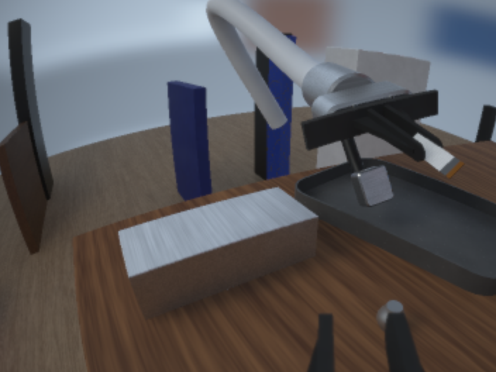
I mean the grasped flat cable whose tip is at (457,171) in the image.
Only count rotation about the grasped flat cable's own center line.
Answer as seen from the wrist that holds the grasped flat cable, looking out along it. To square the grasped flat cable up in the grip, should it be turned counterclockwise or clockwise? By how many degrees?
counterclockwise, 32 degrees
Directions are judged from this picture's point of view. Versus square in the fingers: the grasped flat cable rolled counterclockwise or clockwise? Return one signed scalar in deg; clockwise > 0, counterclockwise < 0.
-32
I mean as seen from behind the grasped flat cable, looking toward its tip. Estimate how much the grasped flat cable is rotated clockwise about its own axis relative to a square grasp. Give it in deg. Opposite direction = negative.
32
